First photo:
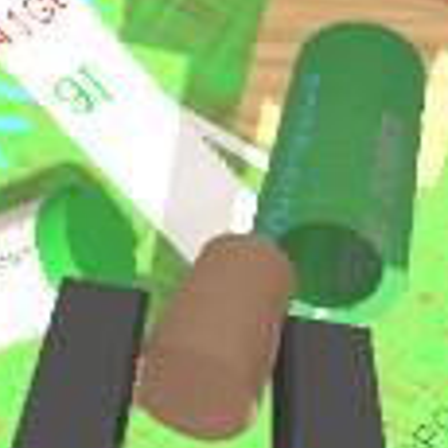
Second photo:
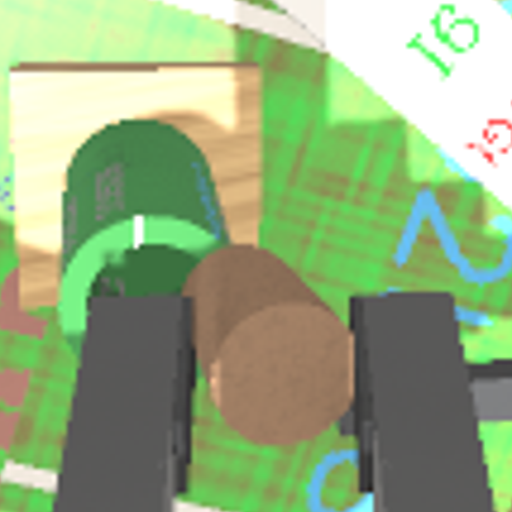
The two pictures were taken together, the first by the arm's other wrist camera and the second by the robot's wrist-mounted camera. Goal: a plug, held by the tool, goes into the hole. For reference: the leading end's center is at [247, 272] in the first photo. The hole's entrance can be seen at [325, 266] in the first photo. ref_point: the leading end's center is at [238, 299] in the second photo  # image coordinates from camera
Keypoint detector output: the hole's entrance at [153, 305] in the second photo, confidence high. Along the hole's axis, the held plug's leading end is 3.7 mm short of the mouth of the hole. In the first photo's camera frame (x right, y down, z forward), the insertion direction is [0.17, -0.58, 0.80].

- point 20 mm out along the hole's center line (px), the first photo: [307, 364]
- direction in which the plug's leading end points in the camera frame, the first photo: [0.29, -0.55, 0.79]
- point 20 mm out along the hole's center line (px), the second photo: [160, 366]
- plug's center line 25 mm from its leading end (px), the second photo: [287, 374]
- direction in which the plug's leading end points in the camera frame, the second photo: [-0.26, -0.33, 0.91]
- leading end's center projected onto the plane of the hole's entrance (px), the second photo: [236, 289]
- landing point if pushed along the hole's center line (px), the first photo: [252, 256]
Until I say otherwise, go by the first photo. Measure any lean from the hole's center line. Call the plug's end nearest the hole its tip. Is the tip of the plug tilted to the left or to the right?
The tip is tilted to the right.
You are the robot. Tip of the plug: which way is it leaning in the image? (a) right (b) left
a
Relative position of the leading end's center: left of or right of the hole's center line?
left
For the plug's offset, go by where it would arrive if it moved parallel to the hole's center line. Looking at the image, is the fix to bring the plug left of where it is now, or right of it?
The fix is to bring it right.
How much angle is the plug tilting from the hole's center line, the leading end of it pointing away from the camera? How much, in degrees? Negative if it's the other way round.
0
